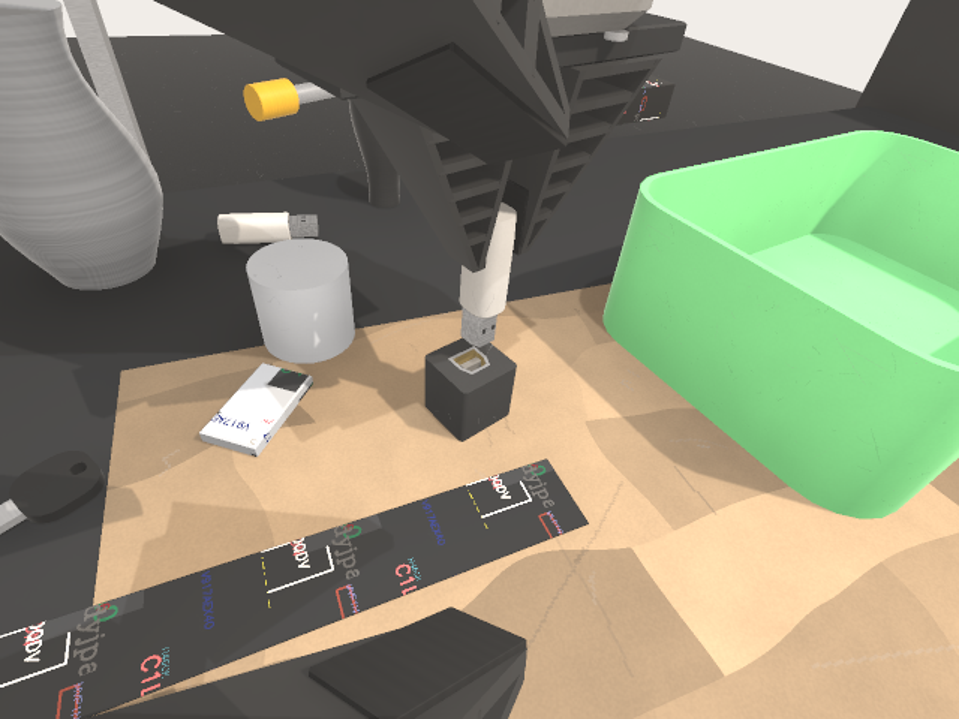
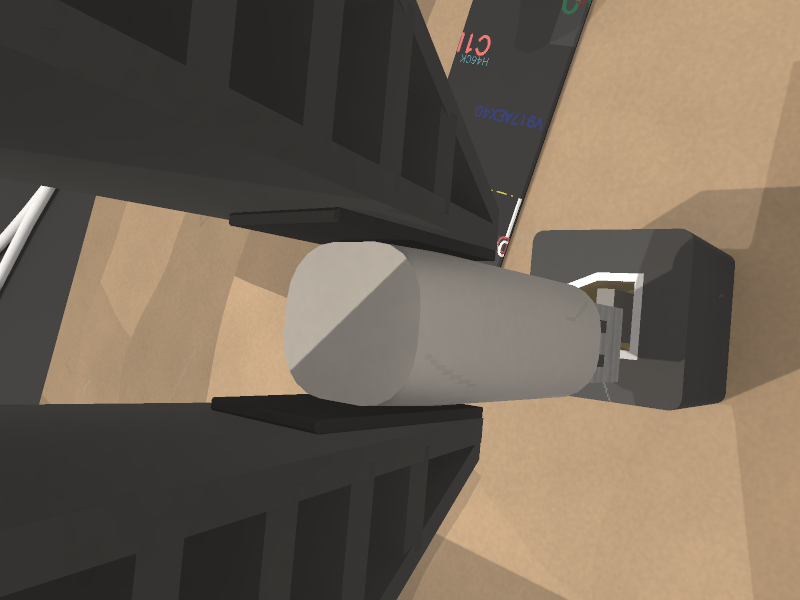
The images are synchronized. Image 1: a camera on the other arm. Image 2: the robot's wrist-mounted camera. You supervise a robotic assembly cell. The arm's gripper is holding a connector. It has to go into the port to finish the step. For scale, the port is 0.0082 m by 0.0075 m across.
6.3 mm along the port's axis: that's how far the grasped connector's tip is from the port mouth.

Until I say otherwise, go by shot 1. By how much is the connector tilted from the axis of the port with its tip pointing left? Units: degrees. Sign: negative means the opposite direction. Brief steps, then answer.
Tip at (478, 338)
20 mm back along its center line: (484, 281)
If it were straight, that would be at (484, 281)
The difference has a component of 0.0 px right
At about 3.69 px/mm, that's 0.0 / 3.69 = 0.0 mm
Its rear end leans asin(0.0 / 20) = 0° that way
So: 0

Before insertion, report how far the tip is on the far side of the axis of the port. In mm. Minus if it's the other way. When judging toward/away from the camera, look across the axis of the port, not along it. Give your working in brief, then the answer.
Shot 1: tip at (478, 338), port at (471, 360)
Shot 2: tip at (589, 342), port at (601, 314)
Let g be the gap along the axis, d the offset away from shot 1's camera, and s the offset to the right in shot 1
s ≈ 1.7 mm
In shot 1 it looks 7.0 mm out along the axis: 0.75 g + 0.67 d = 7.0
In shot 2 it looks 0.7 mm out along the axis: 0.37 g - 0.74 d + 0.56 s = 0.7
Solving: g = 6.2 mm, d = 3.5 mm
So: 3.5
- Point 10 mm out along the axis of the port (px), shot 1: (473, 335)
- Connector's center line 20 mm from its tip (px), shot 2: (501, 335)
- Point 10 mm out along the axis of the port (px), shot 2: (567, 308)
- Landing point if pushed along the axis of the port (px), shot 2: (610, 344)
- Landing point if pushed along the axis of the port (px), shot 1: (477, 354)
